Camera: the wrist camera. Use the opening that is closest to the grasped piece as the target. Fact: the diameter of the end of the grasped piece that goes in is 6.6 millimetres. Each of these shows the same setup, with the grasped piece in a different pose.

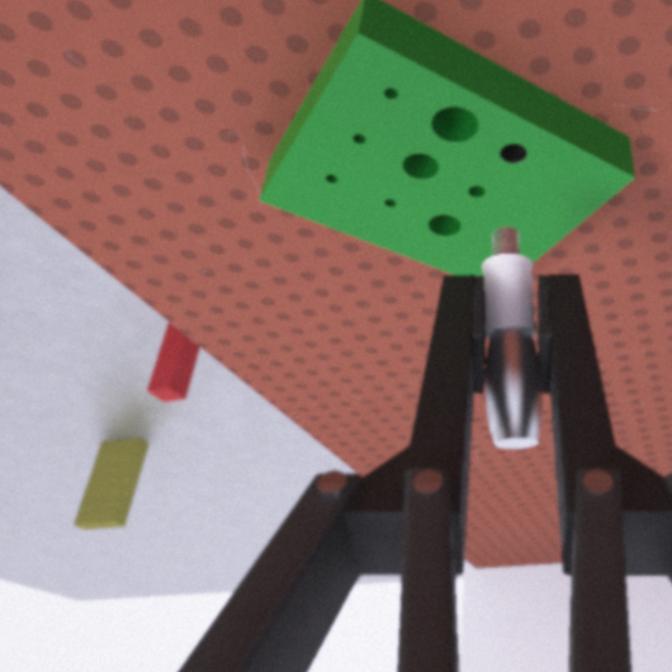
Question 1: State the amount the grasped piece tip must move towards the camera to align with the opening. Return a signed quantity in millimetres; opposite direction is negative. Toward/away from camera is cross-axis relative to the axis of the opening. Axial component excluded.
-2.4
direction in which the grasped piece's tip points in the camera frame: [-0.04, -0.90, 0.44]
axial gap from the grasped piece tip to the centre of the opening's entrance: 29.9 mm

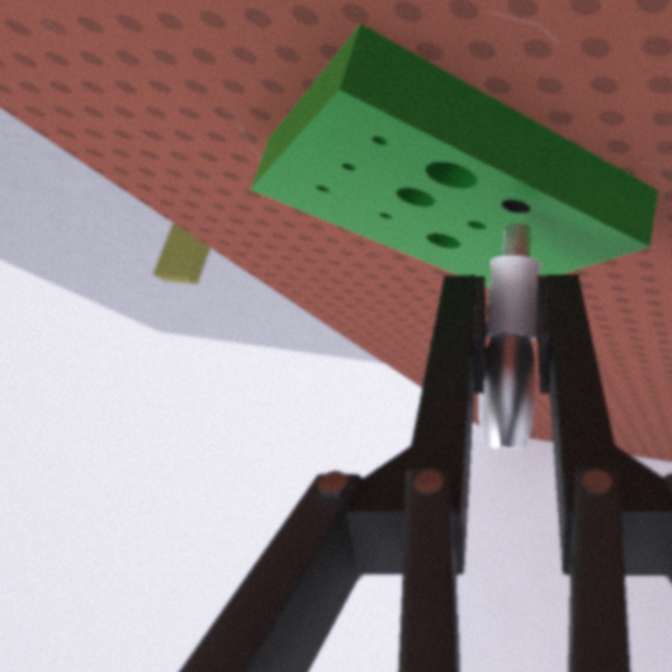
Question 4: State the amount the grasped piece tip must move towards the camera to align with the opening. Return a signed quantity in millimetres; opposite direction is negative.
-0.1
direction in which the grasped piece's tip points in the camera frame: [0.07, -0.96, 0.25]
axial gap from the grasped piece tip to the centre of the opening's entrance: 5.3 mm

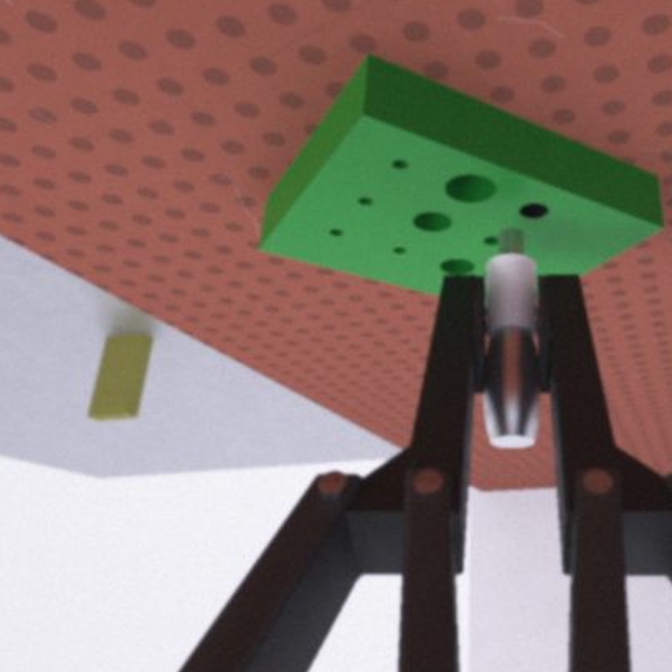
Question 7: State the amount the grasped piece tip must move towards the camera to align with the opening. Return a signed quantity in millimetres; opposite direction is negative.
0.1
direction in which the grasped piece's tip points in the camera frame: [0.01, -0.88, 0.47]
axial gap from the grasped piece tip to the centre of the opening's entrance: 6.5 mm

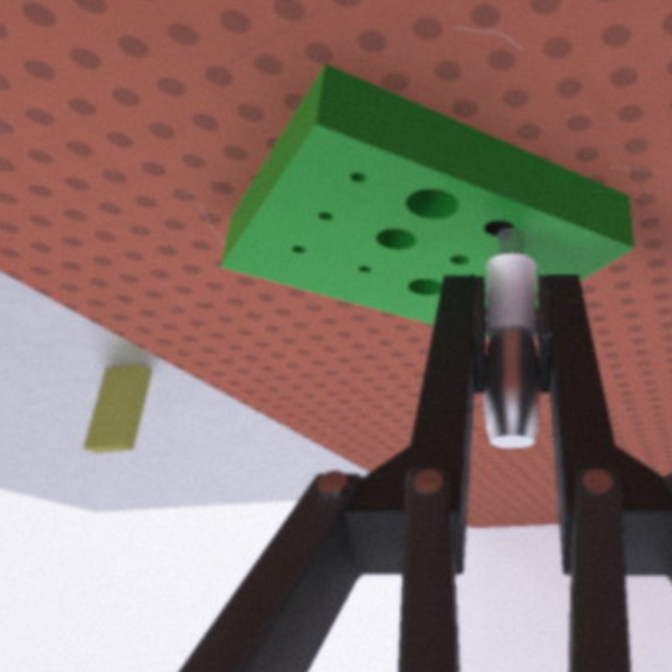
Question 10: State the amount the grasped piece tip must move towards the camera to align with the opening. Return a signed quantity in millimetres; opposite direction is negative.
2.5
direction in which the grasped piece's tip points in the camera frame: [0.01, -0.88, 0.47]
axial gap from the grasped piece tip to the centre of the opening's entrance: 0.1 mm

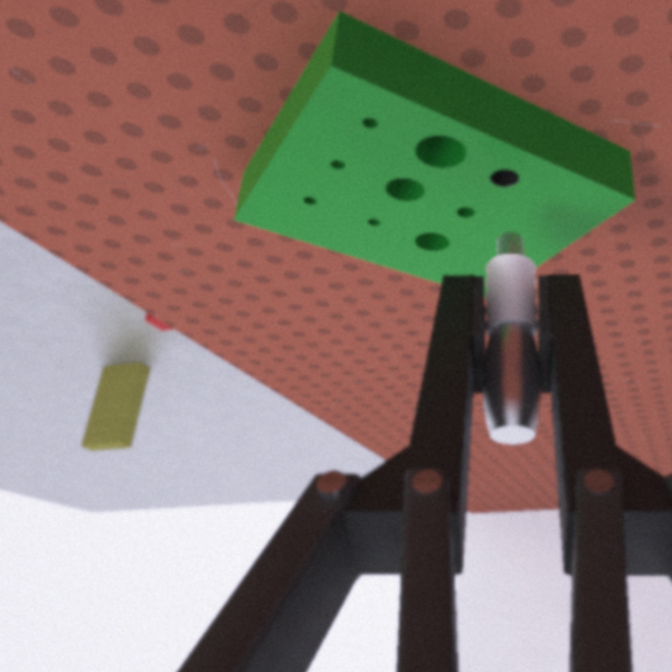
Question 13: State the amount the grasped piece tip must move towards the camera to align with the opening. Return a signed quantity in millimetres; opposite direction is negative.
5.6
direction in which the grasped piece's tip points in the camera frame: [0.00, -0.82, 0.58]
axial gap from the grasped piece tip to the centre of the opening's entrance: 14.9 mm

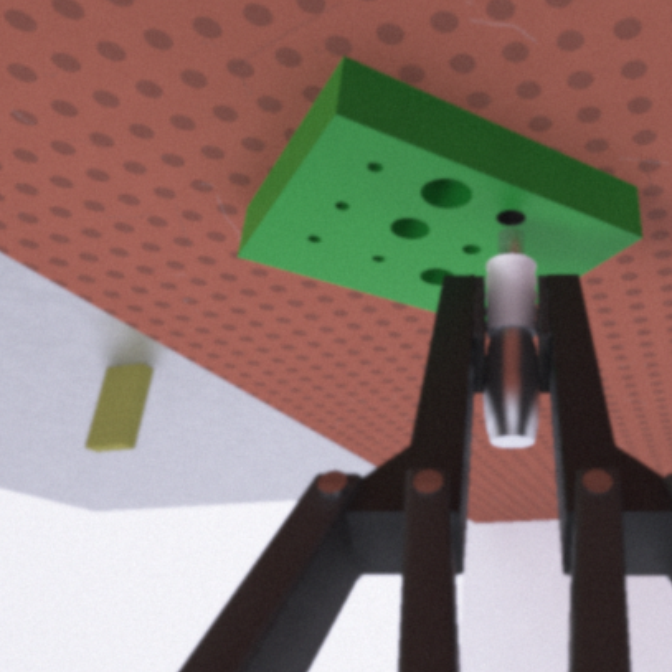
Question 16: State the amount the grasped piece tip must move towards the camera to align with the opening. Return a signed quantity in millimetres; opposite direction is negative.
0.0
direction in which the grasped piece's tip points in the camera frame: [0.01, -0.88, 0.47]
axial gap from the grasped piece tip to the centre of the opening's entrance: 4.9 mm
